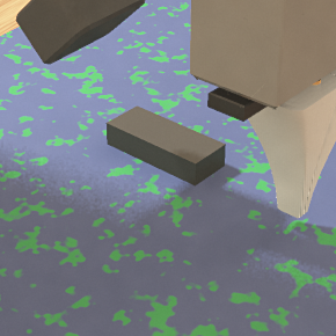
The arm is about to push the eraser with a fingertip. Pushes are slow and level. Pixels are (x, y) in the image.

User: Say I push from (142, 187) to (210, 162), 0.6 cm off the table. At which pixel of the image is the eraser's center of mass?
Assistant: (164, 144)

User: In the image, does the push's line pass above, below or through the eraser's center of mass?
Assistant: Below it

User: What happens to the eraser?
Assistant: It slides, and turns counterclockwise by about 25° (seen from above).
